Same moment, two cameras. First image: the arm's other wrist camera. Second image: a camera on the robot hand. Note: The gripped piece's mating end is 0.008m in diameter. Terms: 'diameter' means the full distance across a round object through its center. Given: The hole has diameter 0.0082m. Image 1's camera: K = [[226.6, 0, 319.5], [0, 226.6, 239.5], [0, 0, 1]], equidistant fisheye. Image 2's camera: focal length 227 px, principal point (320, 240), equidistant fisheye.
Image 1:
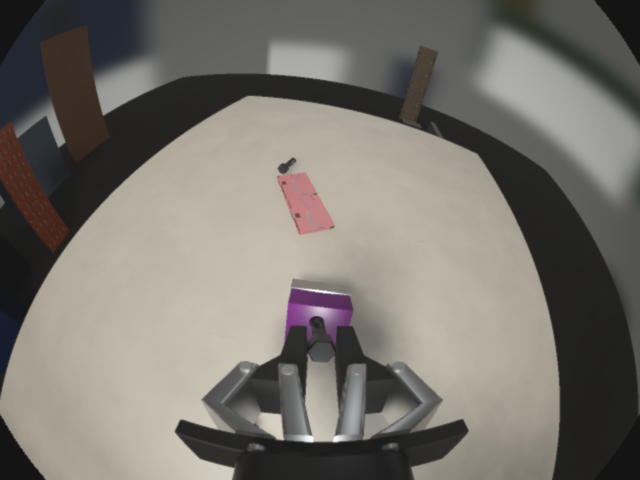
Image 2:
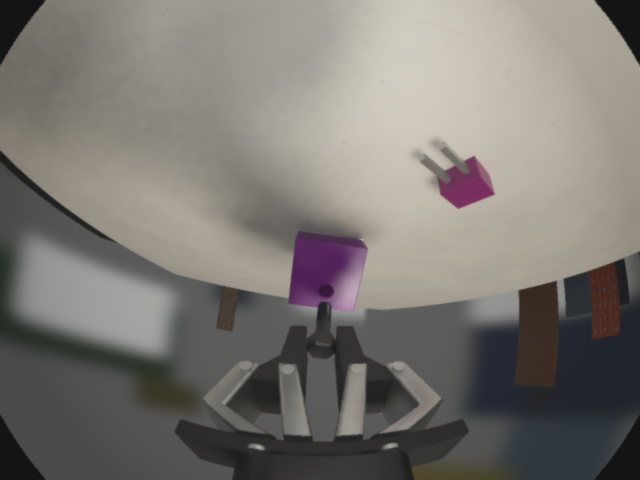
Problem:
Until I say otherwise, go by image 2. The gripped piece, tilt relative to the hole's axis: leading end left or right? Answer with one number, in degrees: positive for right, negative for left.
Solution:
4.5
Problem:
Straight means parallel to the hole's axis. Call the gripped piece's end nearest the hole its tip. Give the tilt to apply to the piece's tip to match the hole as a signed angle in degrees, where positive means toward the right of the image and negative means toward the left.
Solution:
-4.5°
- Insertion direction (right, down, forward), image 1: [0.00, -0.27, 0.96]
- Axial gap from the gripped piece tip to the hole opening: 8.3 mm
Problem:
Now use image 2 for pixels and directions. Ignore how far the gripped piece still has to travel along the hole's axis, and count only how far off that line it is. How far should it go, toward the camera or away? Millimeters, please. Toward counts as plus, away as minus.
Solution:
+4.9 mm
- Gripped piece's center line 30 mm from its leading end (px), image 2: (321, 347)
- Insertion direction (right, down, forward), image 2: [0.00, -0.25, 0.97]
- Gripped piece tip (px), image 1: (317, 323)
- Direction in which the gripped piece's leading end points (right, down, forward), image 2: [0.07, -0.44, 0.90]
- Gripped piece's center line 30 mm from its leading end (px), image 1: (321, 349)
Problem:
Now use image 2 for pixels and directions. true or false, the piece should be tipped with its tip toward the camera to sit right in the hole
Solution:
false
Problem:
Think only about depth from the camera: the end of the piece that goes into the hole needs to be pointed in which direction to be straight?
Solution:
Away from the camera
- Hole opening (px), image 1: (316, 322)
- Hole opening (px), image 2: (325, 291)
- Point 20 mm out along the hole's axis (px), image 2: (326, 309)
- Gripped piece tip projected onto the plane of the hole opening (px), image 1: (317, 315)
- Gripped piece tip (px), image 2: (324, 306)
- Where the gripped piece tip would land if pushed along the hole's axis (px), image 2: (324, 299)
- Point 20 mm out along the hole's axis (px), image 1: (316, 342)
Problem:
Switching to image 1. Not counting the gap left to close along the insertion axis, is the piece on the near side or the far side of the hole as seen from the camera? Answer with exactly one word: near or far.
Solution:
near
